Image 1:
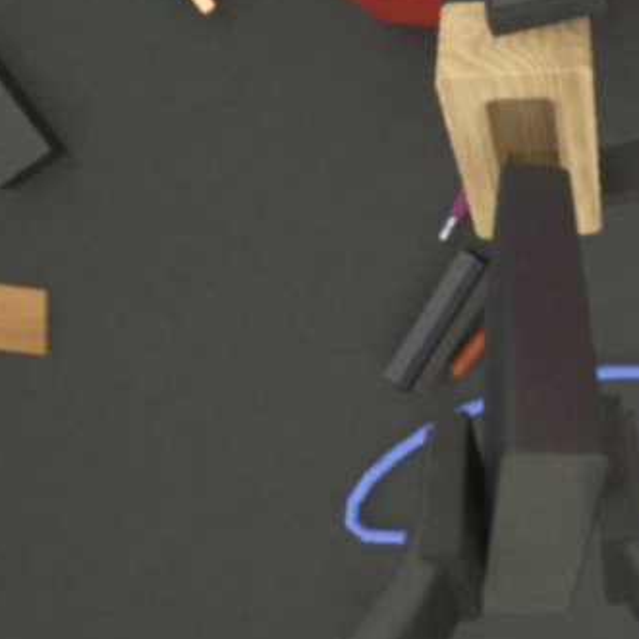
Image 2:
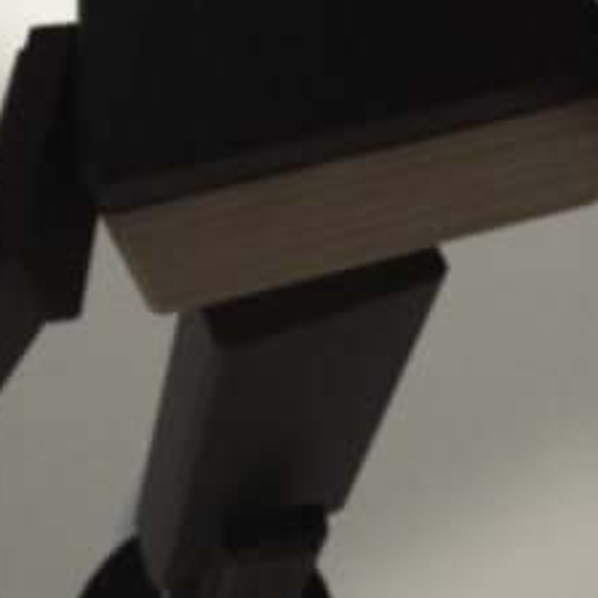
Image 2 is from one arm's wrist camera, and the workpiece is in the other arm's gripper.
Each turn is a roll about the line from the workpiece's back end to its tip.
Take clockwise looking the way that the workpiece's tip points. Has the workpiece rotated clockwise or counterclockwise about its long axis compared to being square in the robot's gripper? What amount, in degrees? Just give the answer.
13.9° clockwise
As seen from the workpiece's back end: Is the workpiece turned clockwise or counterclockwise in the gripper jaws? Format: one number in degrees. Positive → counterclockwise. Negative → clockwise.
-13.9
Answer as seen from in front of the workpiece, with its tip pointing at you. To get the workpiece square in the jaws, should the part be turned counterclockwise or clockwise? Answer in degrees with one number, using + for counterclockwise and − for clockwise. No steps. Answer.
-13.9
